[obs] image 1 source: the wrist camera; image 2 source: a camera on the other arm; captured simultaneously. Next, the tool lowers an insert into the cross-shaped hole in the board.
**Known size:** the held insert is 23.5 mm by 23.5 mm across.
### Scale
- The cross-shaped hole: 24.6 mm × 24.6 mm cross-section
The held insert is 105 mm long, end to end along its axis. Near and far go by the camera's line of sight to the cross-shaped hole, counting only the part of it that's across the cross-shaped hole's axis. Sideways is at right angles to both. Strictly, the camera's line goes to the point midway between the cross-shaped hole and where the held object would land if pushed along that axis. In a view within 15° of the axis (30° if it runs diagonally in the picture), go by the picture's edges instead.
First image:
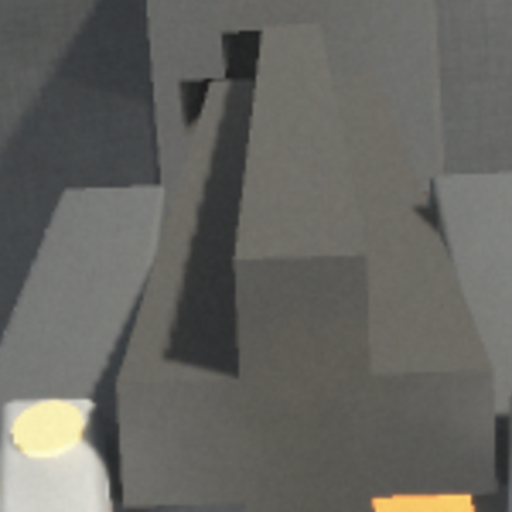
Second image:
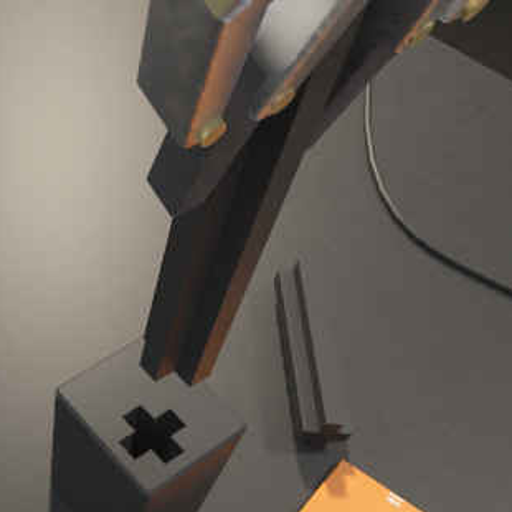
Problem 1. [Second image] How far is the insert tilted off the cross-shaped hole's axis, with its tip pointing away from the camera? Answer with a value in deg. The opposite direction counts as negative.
0

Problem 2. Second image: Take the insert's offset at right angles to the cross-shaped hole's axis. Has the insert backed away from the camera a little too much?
Yes

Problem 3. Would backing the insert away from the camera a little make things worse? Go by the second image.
Yes
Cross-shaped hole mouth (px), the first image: (253, 103)
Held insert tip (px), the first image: (294, 106)
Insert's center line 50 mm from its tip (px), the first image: (298, 201)
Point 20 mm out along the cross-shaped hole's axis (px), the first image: (250, 129)
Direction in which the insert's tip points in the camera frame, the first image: [0.00, -0.12, 0.99]
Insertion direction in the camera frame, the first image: [0.00, -0.12, 0.99]
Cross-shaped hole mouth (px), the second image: (152, 433)
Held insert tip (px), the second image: (175, 356)
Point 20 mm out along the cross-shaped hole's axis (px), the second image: (163, 402)
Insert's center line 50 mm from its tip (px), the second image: (217, 230)
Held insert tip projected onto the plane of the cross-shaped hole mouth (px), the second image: (157, 413)
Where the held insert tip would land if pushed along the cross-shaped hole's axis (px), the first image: (293, 66)
